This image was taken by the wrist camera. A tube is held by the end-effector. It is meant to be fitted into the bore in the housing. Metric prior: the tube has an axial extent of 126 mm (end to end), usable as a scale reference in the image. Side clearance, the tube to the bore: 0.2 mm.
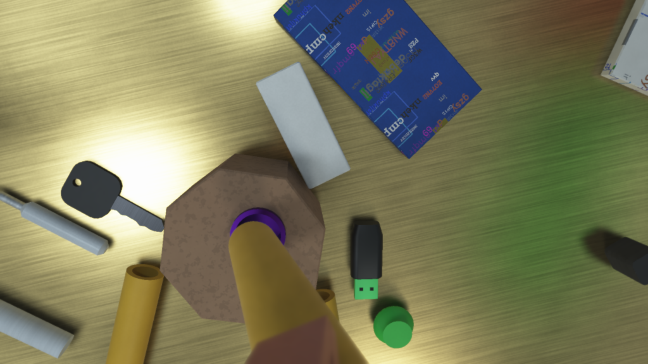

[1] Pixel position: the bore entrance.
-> [257, 236]
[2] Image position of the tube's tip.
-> [253, 245]
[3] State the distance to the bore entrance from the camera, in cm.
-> 18.4 cm
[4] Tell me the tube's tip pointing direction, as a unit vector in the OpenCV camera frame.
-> [-0.25, -0.10, 0.96]
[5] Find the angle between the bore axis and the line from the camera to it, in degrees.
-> 18
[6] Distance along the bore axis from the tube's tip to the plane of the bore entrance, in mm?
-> 12.6 mm
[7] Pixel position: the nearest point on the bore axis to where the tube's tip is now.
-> [255, 246]
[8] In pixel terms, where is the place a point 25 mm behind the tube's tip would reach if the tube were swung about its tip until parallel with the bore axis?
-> [245, 270]
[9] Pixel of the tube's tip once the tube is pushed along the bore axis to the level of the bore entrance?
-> [256, 234]
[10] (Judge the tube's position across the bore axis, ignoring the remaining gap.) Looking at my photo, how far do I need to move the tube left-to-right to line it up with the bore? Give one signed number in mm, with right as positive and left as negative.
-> +0.8 mm
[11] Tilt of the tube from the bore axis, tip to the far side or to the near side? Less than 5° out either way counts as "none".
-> Far side
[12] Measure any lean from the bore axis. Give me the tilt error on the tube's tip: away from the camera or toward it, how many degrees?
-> Away from the camera, 8°
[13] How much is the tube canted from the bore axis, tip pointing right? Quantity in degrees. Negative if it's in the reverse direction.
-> -10
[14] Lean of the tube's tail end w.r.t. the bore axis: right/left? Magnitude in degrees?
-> 10° right
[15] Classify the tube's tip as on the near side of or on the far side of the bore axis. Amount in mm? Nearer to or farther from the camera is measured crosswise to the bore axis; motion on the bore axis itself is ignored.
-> 0.3 mm to the near side
